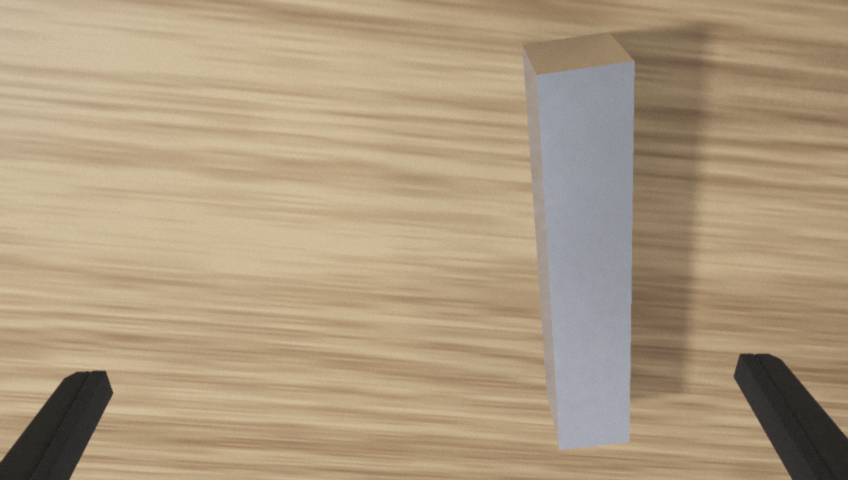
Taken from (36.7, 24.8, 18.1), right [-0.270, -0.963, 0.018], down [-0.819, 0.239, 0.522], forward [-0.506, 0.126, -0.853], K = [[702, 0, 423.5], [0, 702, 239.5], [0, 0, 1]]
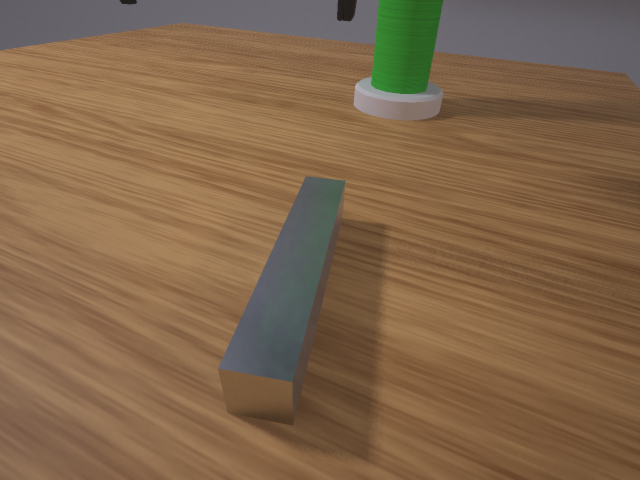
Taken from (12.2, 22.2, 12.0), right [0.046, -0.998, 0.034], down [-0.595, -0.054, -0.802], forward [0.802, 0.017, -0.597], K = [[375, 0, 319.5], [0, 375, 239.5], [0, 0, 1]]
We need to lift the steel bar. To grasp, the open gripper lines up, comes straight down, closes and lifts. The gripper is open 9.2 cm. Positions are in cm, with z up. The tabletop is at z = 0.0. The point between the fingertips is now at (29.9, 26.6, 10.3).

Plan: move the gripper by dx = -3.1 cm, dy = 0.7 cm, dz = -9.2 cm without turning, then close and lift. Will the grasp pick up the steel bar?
No

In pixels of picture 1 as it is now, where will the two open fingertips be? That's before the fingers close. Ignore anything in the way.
(259, 239) and (584, 231)

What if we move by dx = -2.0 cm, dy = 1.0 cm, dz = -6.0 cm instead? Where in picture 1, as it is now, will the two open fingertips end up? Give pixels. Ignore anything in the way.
(206, 273) and (595, 263)

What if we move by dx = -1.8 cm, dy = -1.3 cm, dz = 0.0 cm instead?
(244, 444) and (826, 428)
